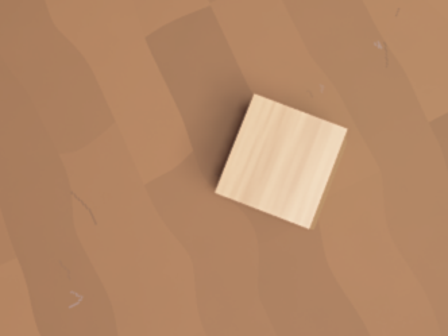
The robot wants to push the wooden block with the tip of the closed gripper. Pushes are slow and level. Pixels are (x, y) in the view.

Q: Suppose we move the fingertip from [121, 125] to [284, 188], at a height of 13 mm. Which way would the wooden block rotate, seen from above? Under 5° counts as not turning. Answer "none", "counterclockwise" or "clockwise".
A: counterclockwise
